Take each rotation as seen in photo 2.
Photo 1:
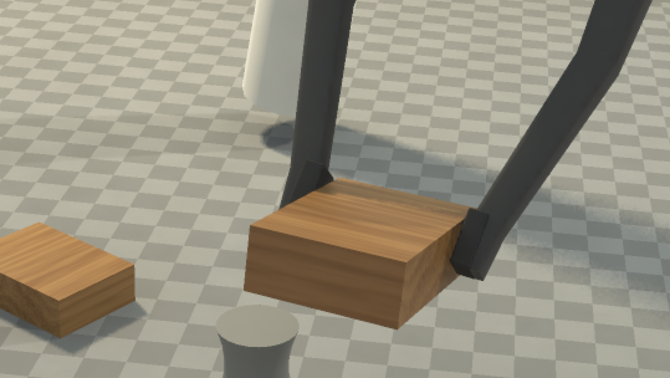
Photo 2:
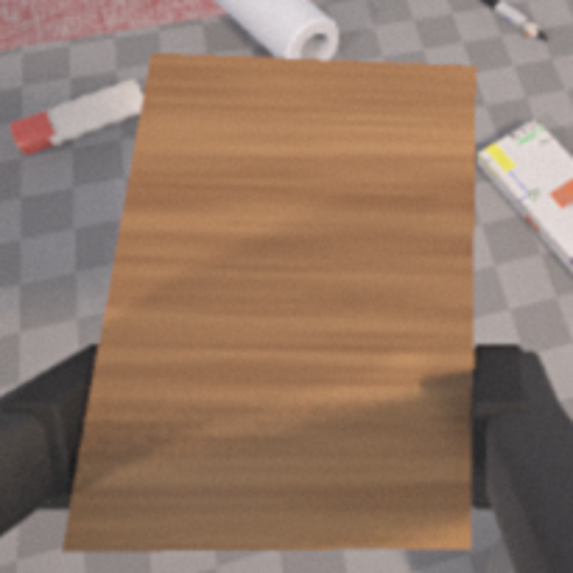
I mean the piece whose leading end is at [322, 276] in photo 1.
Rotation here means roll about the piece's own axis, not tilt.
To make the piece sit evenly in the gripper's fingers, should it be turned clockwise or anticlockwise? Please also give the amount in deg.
anticlockwise, 4.0°
